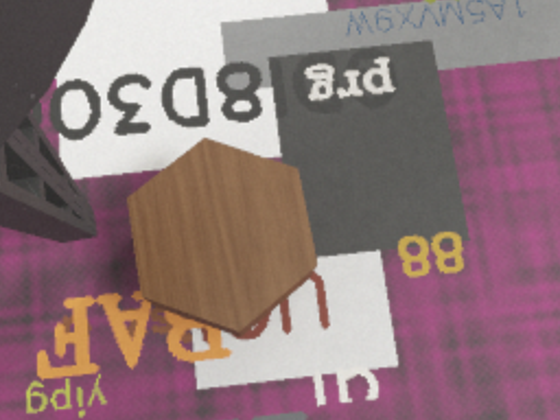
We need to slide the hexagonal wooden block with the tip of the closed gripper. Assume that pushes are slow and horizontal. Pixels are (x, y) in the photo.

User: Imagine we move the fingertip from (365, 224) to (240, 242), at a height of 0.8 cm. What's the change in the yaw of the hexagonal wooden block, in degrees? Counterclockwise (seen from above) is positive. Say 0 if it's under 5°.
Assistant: 0
